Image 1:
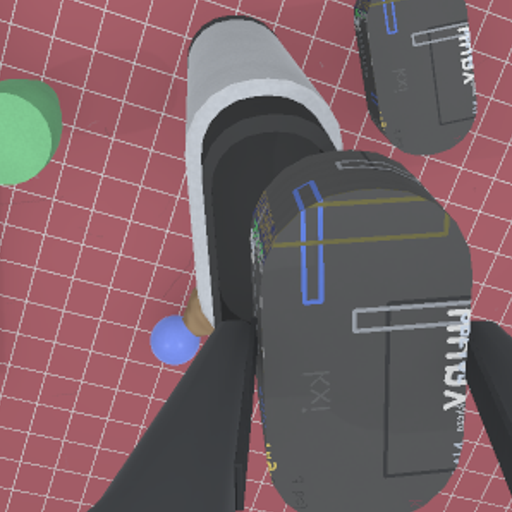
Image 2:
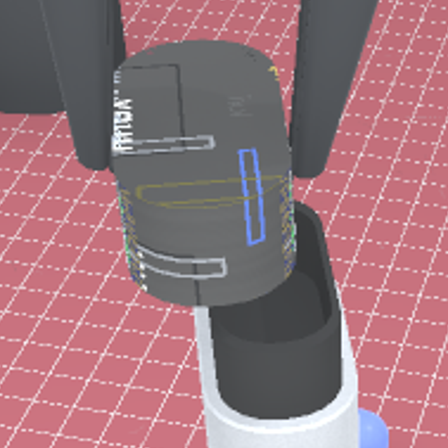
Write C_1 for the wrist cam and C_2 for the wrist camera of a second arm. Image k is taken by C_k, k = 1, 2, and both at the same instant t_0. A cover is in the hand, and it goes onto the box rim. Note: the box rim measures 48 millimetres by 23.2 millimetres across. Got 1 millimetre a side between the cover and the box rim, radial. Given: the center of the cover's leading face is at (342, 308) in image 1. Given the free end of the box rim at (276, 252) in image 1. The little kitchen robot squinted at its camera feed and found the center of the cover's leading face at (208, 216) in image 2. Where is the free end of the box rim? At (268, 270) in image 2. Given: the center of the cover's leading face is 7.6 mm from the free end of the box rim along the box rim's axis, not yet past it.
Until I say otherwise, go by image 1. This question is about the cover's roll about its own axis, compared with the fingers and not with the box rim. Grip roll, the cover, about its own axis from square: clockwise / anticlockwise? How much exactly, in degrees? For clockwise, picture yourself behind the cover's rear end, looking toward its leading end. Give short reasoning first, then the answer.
Across its leading end, its midline runs from (253, 314) to (429, 301)
Square in the fingers, that would run from (253, 313) to (429, 303)
So it's rolled about 1° anticlockwise
Answer: anticlockwise, 1 degree
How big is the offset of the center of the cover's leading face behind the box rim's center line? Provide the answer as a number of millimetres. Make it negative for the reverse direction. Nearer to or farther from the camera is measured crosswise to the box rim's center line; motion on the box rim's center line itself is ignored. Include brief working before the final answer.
Image 1: leading end at (342, 308), box rim at (276, 252)
Image 2: leading end at (208, 216), box rim at (268, 270)
Let g be the gap along the axis, d the offset away from image 1's camera, and s the offset to the right in image 1
s ≈ 7.5 mm
In image 1 it looks 11.6 mm out along the axis: 0.39 g + 0.92 d - 0.06 s = 11.6
In image 2 it looks 10.3 mm out along the axis: 0.81 g + 0.56 d - 0.18 s = 10.3
Solving: g = 7.5 mm, d = 9.9 mm
Answer: 9.9
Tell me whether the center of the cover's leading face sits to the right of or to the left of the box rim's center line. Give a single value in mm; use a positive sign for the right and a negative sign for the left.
7.5
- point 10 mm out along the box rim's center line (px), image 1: (283, 276)
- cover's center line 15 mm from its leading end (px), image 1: (360, 353)
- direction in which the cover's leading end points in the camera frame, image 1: [-0.12, -0.33, 0.94]
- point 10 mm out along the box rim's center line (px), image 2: (265, 224)
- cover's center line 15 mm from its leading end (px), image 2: (201, 143)
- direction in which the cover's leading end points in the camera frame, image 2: [0.00, 0.69, 0.73]
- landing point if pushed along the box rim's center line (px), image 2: (211, 250)
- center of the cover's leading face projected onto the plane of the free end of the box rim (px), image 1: (334, 288)
